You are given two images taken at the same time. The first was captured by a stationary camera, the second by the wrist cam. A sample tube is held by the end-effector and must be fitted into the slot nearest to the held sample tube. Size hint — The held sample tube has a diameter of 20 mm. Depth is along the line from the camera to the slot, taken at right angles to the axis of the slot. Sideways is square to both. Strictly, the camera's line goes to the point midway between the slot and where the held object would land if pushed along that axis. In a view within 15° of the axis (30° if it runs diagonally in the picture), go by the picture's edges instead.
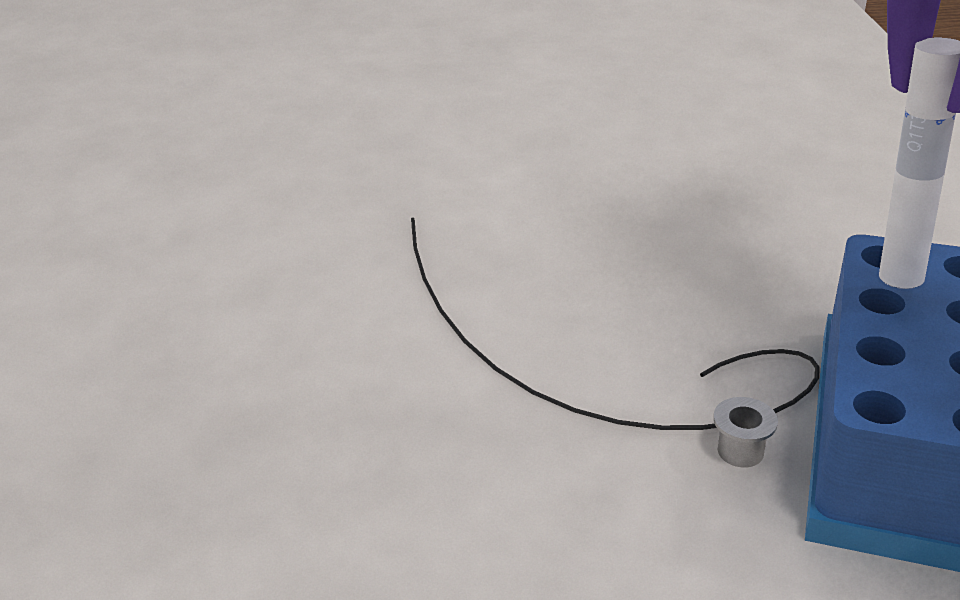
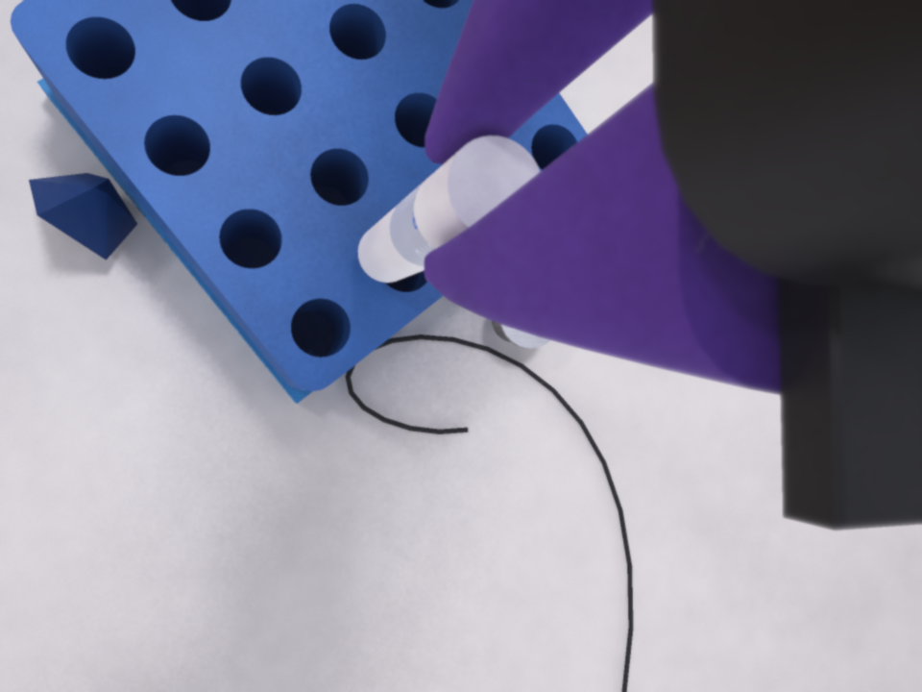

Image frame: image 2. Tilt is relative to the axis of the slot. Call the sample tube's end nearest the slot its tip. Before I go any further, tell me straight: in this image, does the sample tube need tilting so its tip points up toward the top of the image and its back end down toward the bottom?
No
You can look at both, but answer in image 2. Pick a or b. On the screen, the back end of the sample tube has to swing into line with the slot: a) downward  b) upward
b
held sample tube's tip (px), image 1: (901, 278)
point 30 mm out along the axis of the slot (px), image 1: (894, 247)
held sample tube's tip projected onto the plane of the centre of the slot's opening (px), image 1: (897, 295)
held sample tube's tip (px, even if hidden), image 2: (386, 253)
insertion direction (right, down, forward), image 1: [0.04, 0.81, 0.59]
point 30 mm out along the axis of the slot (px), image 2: (425, 249)
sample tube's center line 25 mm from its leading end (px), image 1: (909, 231)
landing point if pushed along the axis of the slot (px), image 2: (380, 258)
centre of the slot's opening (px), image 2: (405, 264)
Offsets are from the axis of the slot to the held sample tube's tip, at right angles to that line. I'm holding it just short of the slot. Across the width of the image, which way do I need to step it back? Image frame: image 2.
To the right.
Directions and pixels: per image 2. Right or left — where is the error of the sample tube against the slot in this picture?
Left
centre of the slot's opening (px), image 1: (881, 301)
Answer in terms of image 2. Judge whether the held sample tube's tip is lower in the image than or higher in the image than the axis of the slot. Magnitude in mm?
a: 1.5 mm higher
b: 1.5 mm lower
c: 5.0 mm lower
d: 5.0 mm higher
a
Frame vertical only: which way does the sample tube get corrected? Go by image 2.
Toward the bottom
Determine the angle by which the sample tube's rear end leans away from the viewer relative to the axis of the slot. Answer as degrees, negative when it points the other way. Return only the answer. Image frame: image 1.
+2
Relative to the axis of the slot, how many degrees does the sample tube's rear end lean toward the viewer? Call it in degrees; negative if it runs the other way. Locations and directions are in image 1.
-2
